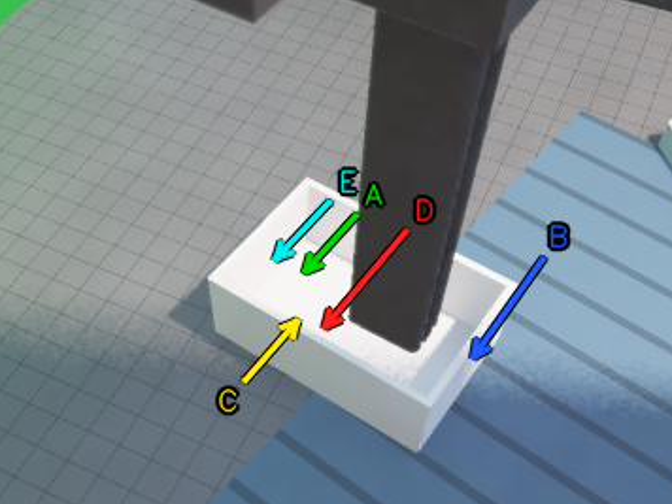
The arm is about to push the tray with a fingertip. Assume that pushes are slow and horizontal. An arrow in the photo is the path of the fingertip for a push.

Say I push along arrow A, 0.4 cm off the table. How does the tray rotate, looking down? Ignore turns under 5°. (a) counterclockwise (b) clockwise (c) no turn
a
